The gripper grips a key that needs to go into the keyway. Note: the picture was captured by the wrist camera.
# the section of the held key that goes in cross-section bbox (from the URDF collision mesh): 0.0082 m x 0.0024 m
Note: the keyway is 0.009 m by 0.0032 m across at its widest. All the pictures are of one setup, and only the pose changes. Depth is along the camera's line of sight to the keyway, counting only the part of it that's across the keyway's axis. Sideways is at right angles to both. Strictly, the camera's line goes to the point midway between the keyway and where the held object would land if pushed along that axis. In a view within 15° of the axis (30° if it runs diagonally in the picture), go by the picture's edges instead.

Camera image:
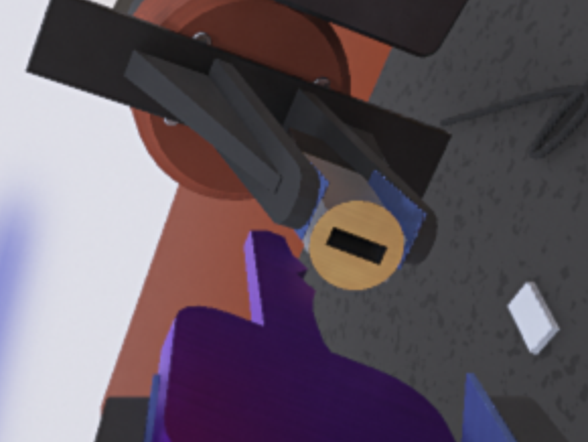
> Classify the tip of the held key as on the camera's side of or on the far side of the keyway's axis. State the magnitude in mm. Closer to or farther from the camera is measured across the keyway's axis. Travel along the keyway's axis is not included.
Camera's side, 8 mm
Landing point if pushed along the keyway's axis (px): (270, 225)

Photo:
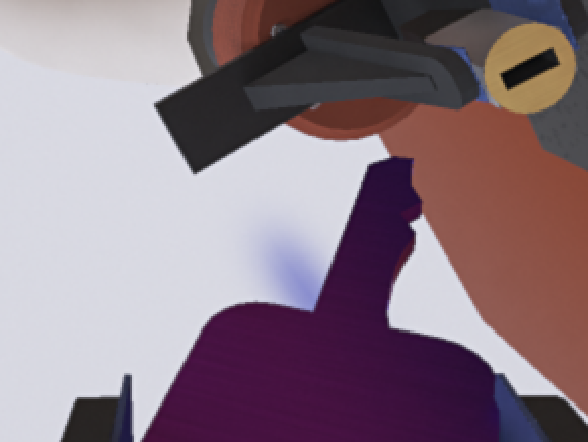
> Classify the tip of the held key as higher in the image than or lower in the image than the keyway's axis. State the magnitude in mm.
Lower, 9 mm
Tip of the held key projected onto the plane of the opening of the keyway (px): (370, 125)

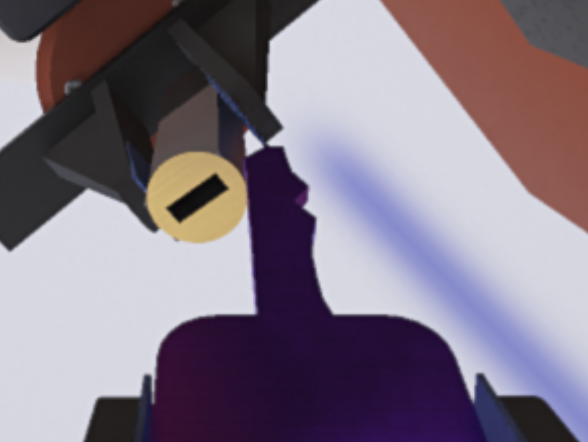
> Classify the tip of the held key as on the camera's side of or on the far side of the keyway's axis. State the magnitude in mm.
Camera's side, 7 mm
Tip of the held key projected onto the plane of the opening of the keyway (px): (273, 148)

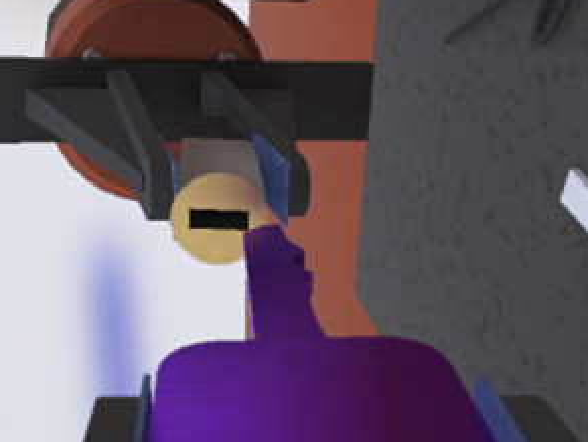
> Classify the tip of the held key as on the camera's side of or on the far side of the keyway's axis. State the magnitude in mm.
Far side, 1 mm
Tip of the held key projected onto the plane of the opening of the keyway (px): (268, 220)

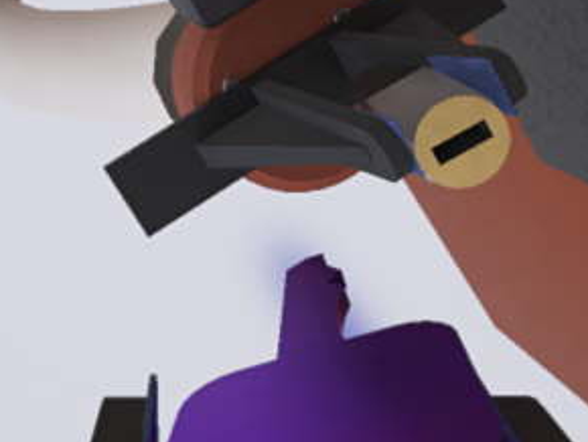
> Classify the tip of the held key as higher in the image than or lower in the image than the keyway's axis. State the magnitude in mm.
Lower, 15 mm
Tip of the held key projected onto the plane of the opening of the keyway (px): (309, 238)

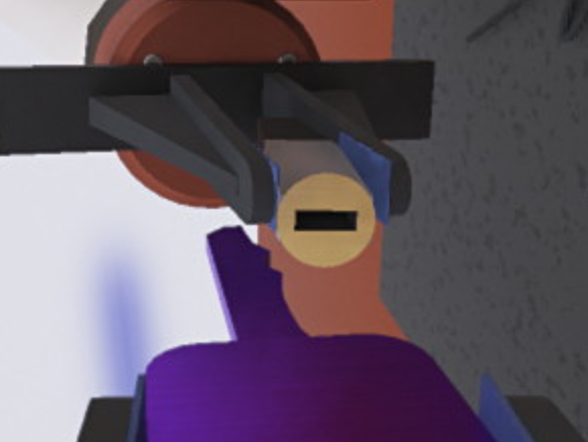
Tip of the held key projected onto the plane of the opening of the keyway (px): (232, 226)

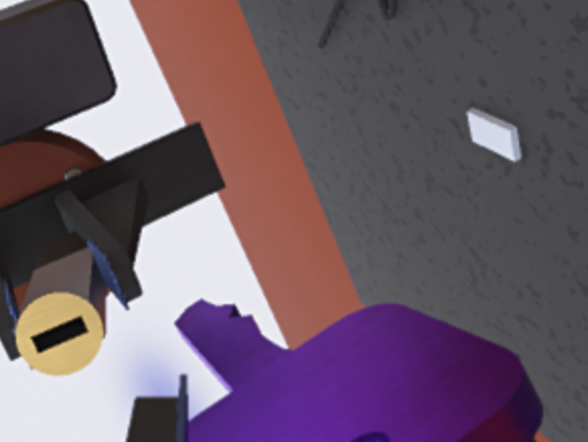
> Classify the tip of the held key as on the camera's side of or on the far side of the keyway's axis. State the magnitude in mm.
Camera's side, 10 mm
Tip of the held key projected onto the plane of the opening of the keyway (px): (184, 268)

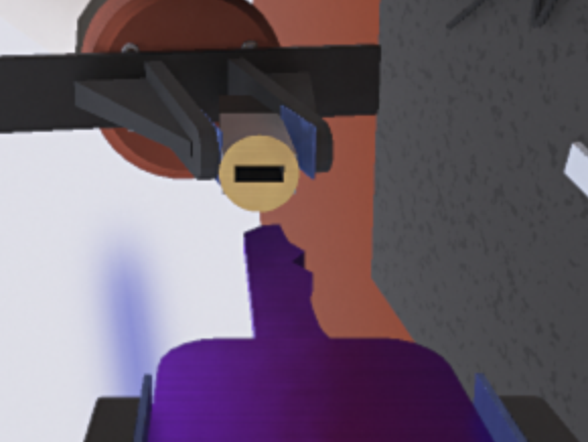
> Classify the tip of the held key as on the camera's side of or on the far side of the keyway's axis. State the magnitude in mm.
0 mm
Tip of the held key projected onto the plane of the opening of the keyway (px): (259, 174)
